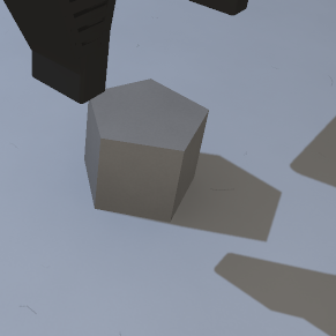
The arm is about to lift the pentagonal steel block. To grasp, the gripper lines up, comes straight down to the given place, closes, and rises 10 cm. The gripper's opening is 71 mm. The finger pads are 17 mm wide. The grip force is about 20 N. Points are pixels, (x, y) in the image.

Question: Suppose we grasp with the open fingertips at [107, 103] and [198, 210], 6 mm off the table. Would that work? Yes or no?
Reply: Yes
